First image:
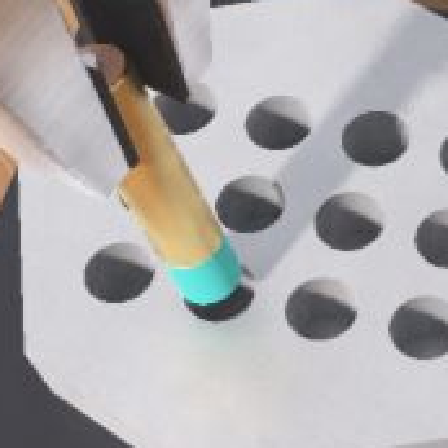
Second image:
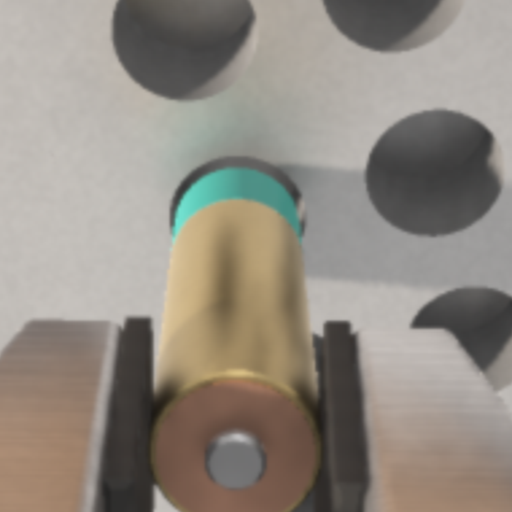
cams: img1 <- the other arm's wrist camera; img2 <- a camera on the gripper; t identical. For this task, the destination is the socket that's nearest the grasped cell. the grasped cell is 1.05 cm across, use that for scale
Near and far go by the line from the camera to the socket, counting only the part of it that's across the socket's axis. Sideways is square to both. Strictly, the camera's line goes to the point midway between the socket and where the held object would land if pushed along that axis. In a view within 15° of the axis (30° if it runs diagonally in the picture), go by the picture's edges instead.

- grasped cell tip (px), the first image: x=211, y=278
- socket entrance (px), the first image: x=219, y=290
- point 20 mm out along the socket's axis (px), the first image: x=189, y=216
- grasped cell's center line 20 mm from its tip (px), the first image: x=162, y=194
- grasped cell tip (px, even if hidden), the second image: x=237, y=226
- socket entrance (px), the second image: x=237, y=218
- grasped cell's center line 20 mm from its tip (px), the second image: x=236, y=310
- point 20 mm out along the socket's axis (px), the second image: x=234, y=338
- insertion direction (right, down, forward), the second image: [0.01, -0.53, 0.85]
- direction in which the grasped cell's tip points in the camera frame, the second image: [0.00, -0.39, 0.92]
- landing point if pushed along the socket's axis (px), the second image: x=237, y=211
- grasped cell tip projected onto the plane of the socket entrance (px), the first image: x=215, y=288

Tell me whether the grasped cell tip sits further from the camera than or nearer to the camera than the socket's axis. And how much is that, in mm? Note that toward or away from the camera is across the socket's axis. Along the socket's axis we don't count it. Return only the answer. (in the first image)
0.6 mm further

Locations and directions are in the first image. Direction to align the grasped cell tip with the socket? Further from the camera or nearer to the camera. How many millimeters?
0.6 mm nearer

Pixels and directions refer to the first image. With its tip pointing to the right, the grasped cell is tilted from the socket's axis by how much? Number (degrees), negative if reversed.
5.5

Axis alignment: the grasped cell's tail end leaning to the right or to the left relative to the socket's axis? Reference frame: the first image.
left

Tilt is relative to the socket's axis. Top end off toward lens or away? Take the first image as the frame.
away

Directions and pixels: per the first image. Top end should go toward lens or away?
toward
